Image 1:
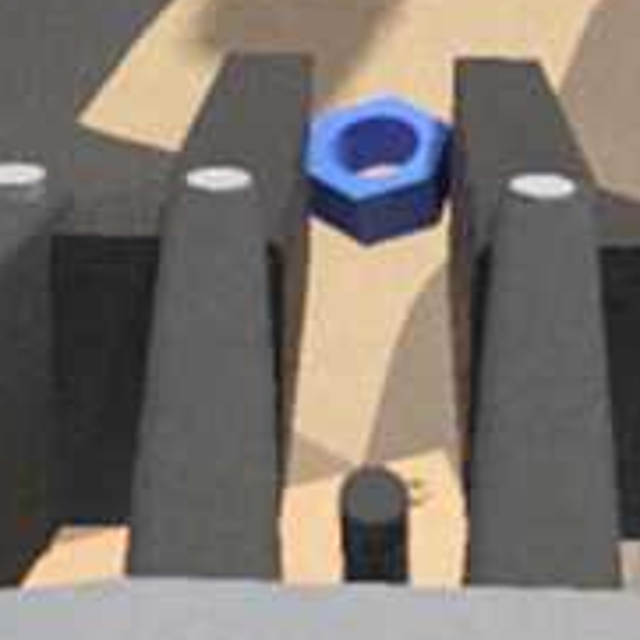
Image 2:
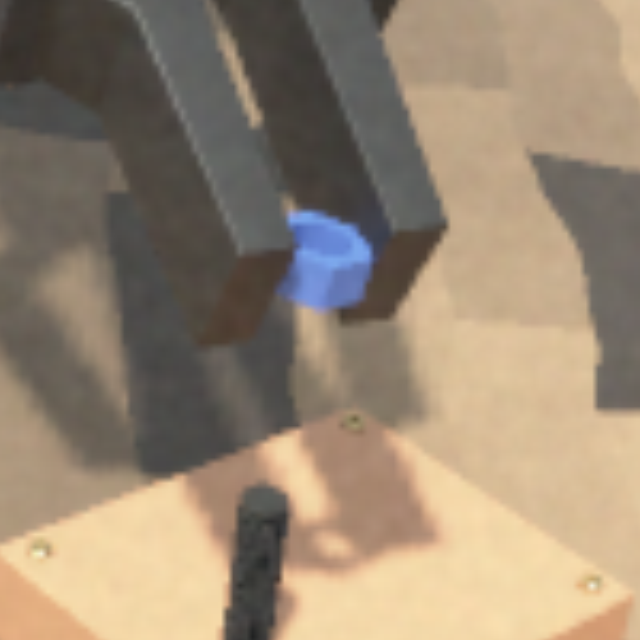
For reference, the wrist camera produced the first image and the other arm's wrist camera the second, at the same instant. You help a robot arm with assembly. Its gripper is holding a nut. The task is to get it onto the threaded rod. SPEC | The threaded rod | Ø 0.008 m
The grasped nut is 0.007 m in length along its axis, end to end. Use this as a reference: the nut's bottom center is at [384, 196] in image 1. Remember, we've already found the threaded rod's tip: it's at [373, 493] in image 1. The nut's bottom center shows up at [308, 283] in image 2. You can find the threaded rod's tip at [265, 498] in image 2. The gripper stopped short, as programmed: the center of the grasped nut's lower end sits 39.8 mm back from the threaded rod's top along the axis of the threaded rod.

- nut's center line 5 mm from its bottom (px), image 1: [377, 158]
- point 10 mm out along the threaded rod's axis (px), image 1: [371, 437]
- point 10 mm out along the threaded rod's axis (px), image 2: [273, 441]
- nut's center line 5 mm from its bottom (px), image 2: [318, 251]
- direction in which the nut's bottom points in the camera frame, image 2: [-0.24, 0.76, 0.60]
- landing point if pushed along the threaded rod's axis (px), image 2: [274, 525]
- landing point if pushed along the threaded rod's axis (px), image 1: [389, 442]

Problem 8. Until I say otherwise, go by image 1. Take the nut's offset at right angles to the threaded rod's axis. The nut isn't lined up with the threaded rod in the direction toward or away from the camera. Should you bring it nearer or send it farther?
Nearer

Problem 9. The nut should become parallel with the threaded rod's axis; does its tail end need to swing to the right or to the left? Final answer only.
right

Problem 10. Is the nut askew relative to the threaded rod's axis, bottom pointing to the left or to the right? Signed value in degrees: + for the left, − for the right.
-6.3

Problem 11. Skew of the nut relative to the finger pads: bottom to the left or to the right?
right
